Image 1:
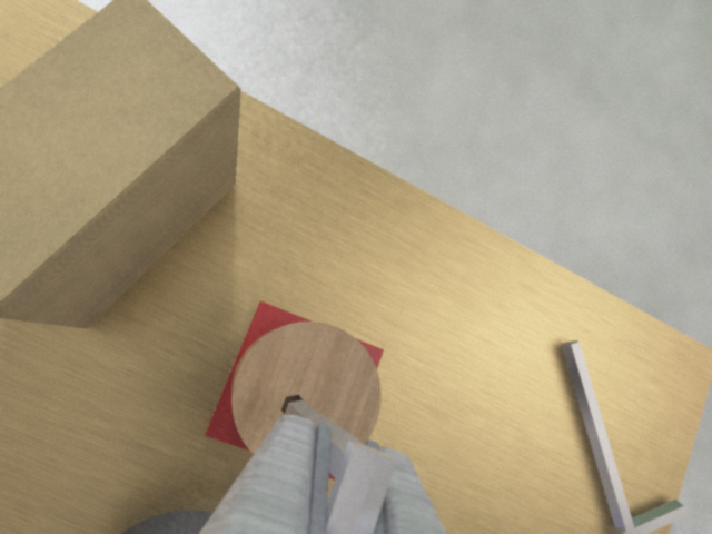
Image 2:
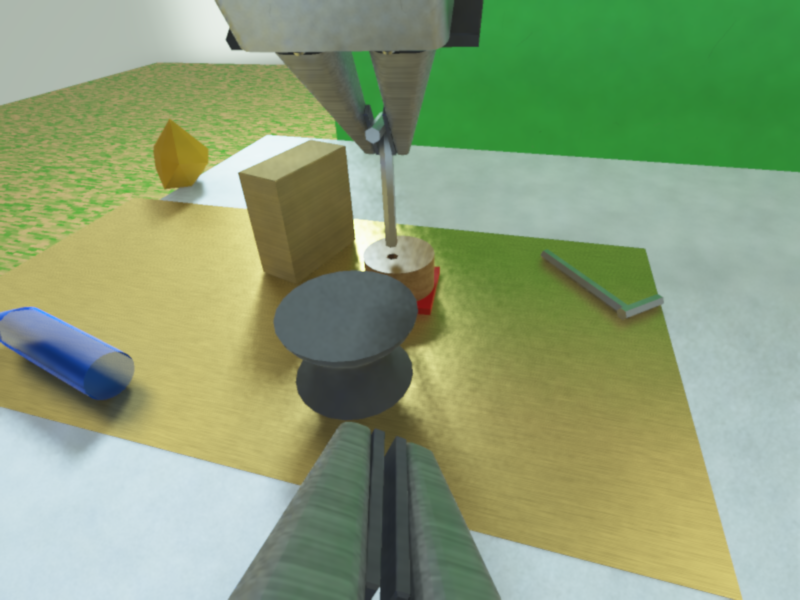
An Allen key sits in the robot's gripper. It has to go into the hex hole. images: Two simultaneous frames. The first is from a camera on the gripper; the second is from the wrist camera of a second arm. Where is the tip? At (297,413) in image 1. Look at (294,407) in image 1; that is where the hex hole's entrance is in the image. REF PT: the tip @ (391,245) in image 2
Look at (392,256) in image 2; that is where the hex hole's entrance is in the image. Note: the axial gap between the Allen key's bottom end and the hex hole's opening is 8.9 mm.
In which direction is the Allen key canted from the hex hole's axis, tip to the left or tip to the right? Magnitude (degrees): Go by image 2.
0°
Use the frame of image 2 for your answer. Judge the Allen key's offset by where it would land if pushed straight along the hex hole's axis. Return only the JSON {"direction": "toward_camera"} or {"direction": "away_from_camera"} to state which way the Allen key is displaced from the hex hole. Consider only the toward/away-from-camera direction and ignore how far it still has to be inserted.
{"direction": "toward_camera"}
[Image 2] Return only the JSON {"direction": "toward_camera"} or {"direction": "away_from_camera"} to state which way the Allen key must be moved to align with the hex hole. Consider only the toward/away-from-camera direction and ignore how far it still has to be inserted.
{"direction": "away_from_camera"}
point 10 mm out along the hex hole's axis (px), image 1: (298,411)
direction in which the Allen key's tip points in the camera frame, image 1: [-0.23, 0.14, 0.96]
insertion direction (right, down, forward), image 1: [-0.23, 0.14, 0.96]
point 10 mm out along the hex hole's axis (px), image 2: (391,242)
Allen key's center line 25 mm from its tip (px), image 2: (389,208)
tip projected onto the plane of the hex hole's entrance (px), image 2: (392,257)
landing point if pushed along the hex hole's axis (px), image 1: (293,409)
